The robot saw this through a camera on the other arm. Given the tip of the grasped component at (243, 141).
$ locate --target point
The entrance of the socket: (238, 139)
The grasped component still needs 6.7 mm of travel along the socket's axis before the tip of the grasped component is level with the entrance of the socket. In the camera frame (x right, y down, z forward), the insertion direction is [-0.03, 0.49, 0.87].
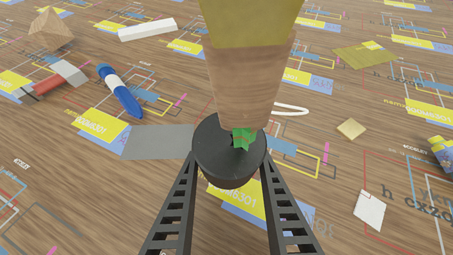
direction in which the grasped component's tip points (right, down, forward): [0.05, 0.46, 0.88]
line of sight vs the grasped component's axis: 22°
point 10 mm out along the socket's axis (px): (240, 130)
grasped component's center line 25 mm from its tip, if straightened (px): (251, 109)
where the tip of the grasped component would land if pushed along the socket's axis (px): (241, 147)
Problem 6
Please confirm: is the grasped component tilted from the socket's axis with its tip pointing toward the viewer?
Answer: no
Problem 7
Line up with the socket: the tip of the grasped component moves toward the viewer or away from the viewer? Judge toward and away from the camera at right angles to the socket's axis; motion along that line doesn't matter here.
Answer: away
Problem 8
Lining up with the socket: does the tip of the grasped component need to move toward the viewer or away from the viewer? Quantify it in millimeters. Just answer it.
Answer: away, 3.4 mm
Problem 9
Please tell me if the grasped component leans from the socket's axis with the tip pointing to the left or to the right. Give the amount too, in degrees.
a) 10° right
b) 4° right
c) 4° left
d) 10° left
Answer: b
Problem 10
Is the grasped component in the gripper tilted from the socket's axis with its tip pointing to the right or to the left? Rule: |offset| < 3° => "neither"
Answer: right
